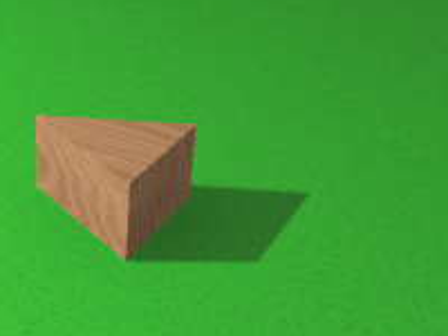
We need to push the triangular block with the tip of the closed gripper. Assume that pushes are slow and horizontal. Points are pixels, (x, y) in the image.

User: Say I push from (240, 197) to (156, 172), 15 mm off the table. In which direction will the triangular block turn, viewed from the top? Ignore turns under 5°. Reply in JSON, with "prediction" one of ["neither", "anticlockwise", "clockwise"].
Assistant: {"prediction": "anticlockwise"}
